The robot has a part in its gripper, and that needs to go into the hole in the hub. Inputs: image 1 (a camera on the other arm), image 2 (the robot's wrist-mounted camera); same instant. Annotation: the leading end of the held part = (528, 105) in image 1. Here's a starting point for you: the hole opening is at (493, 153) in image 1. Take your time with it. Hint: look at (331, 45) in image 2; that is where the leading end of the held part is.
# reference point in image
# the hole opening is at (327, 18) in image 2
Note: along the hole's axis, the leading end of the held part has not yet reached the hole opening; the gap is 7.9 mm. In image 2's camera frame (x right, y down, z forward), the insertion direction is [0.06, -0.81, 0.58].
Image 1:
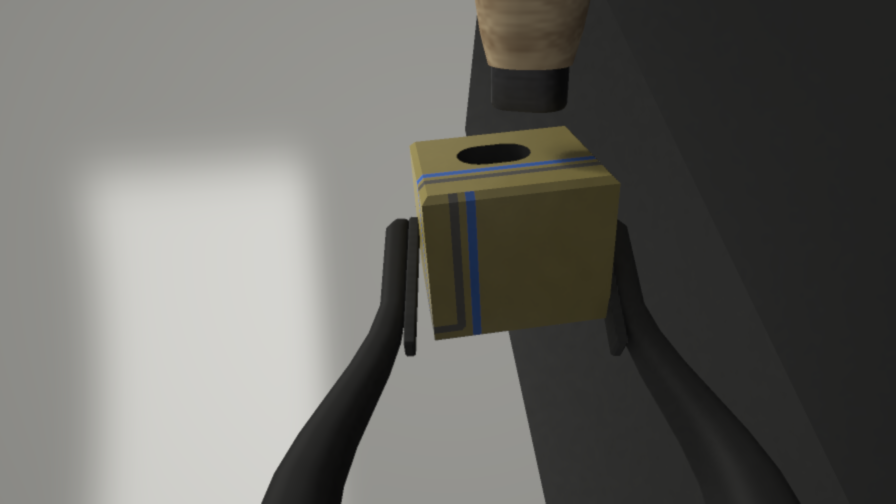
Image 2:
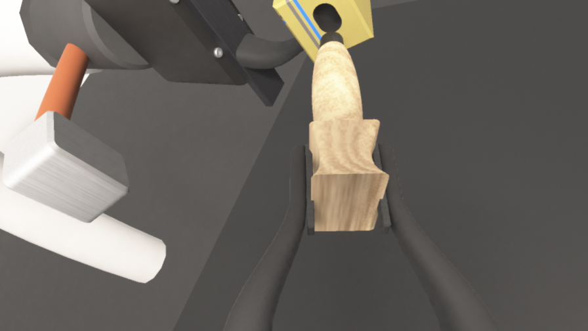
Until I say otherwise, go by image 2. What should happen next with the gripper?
Tilt the part's rear end 3° to the left, pivoting on its tip. Roll it 31° anticlockwise, as seen from its rear end. Shift the part 1.4 mm to the left and 5.5 mm nearer to the camera. Then guide it straight in.
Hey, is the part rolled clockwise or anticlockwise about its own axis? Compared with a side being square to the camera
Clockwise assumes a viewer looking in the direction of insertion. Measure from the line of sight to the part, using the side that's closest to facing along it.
Clockwise
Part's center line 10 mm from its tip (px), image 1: (530, 39)
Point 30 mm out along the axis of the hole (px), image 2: (326, 75)
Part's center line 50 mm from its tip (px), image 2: (341, 158)
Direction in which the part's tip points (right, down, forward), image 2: [0.00, -0.81, 0.58]
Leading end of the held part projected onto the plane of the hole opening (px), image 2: (331, 31)
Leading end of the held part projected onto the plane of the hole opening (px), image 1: (528, 153)
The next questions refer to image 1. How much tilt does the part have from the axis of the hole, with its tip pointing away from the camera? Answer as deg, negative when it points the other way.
-3
